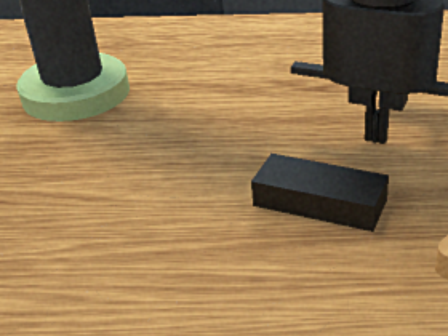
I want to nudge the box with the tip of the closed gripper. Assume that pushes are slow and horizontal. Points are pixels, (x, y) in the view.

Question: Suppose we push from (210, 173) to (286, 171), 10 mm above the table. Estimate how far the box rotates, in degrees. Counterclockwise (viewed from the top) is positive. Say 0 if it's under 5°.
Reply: -13
